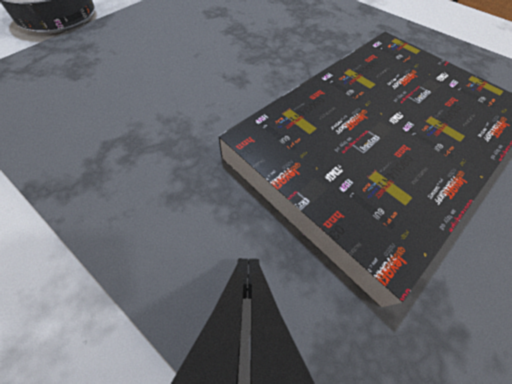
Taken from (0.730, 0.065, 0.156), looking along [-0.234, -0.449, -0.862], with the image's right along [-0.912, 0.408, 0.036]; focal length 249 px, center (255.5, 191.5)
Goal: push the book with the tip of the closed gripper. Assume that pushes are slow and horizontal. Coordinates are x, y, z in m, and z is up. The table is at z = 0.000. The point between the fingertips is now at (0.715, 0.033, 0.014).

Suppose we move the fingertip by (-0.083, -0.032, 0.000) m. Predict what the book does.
It slides along with almost no turn.
